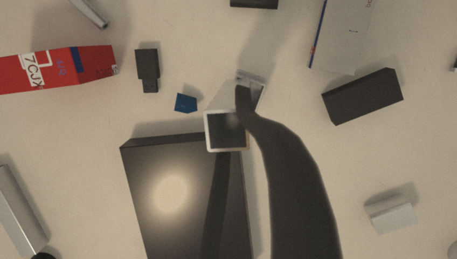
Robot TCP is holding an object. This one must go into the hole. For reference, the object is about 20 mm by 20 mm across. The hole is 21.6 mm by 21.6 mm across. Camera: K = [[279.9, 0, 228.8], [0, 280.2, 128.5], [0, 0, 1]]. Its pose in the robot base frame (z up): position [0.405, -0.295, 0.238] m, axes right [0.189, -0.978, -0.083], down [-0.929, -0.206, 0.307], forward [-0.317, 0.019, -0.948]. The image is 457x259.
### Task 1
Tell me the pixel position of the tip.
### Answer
(238, 92)
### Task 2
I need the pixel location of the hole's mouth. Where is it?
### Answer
(246, 94)
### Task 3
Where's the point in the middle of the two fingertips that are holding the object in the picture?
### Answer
(232, 113)
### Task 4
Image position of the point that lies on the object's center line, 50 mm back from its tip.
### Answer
(233, 107)
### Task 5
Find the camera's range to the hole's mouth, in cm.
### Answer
22.0 cm
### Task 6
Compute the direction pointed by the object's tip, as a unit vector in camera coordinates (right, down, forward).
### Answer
[0.08, -0.31, 0.95]
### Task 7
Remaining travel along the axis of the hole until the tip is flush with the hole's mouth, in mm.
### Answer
Can't tell exactly when looking along the axis: probably 0 to 13 mm. A side view would help.
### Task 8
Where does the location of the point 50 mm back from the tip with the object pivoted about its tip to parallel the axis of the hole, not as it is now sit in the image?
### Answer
(233, 107)
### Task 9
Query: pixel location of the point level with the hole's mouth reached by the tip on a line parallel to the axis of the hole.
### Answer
(238, 91)
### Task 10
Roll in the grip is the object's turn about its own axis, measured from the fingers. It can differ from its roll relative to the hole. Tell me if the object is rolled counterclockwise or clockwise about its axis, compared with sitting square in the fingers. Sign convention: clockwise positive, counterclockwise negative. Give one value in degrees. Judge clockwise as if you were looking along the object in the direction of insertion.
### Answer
-24
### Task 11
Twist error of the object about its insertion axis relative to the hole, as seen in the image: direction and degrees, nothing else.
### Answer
counterclockwise 23°
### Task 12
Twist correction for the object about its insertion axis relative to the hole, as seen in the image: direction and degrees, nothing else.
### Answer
clockwise 23°
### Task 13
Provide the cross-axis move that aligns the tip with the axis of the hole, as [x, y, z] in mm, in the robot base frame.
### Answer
[-0.9, -6.6, 0.0]
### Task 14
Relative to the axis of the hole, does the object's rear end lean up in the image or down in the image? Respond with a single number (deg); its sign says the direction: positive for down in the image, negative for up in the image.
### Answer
0
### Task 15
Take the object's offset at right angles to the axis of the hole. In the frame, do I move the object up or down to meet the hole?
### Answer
down
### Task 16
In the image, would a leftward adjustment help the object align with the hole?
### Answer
No
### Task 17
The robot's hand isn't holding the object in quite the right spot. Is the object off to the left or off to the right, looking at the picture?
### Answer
It's off to the left.
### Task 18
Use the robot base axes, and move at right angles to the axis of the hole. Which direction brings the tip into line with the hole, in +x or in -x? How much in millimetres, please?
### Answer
-x, 0.9 mm
